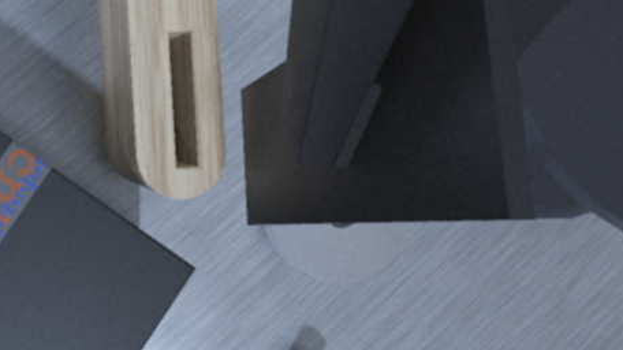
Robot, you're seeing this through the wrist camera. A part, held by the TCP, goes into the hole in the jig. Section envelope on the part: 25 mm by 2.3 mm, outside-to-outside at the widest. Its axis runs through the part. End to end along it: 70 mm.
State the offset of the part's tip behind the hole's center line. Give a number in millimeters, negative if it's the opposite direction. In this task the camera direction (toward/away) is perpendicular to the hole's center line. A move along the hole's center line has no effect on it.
9
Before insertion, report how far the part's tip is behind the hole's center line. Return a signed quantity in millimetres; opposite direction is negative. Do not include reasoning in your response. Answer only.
9
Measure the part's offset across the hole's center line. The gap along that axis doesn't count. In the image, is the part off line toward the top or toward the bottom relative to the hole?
Toward the bottom
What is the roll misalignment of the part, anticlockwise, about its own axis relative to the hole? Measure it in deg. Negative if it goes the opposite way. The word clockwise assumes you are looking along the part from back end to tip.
-4
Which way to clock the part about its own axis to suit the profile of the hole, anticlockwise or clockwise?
anticlockwise
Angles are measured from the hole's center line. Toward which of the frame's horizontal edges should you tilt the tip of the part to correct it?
Toward the top edge
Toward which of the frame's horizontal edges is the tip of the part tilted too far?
Toward the bottom edge
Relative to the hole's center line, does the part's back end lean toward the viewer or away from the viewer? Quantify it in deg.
toward, 4°
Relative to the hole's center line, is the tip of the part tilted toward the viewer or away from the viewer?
away
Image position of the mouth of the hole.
(184, 99)
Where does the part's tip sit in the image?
(249, 156)
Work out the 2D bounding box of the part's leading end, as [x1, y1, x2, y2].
[240, 89, 259, 225]
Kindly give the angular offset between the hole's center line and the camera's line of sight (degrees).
17°
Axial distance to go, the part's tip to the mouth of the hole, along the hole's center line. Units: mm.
12 mm
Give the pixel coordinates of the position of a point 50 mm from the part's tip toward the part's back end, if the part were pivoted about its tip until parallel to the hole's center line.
(420, 182)
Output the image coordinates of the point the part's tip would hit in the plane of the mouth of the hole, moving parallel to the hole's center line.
(226, 152)
